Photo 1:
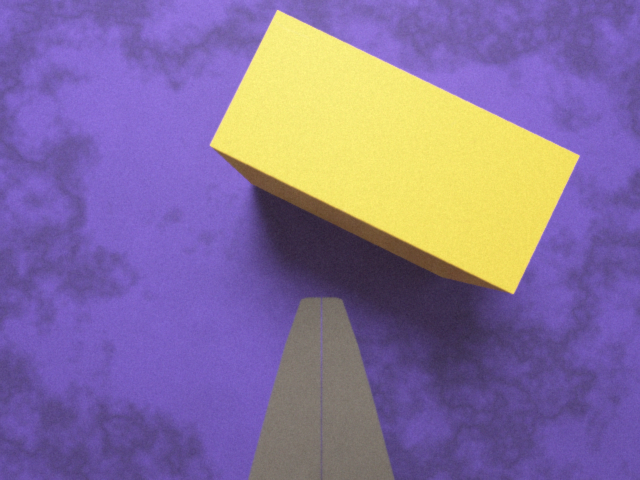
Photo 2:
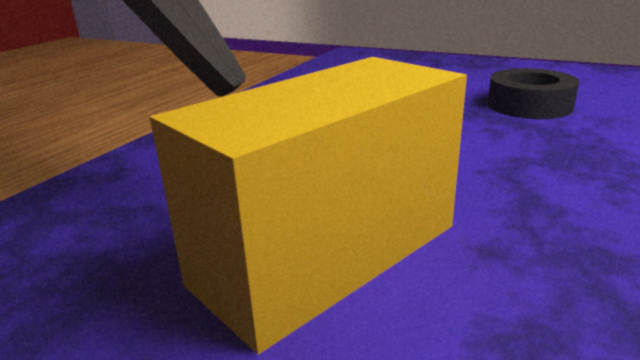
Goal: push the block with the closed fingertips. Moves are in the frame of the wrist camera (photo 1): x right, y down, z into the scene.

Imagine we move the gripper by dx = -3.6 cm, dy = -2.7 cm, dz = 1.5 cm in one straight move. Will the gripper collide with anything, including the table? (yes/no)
no

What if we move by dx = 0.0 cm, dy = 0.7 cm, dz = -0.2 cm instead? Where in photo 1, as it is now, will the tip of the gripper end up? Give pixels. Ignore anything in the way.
(322, 327)
